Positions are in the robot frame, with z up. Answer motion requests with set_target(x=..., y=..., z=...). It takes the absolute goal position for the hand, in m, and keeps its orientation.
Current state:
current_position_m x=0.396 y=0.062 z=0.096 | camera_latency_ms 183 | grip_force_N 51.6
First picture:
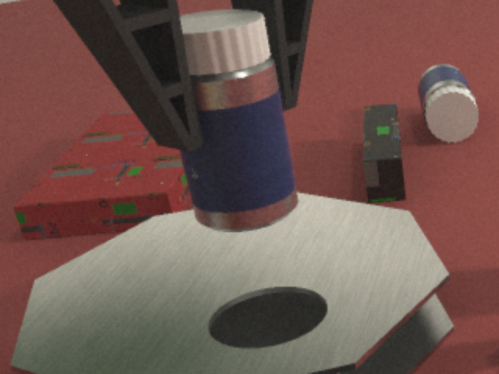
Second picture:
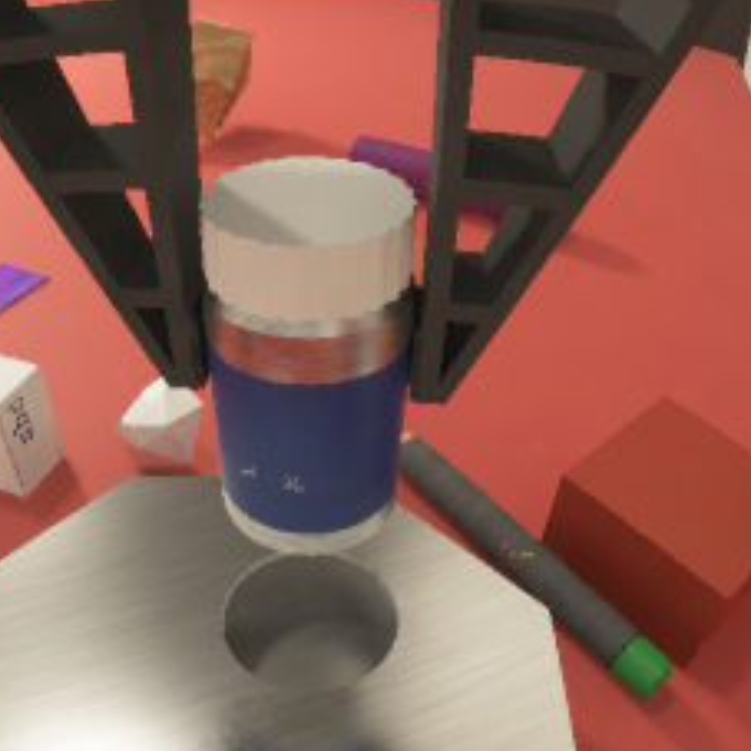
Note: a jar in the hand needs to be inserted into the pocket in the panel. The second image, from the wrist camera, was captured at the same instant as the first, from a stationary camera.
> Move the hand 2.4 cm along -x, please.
set_target(x=0.372, y=0.062, z=0.096)
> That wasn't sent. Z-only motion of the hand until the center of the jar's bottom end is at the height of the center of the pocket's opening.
set_target(x=0.396, y=0.062, z=0.056)
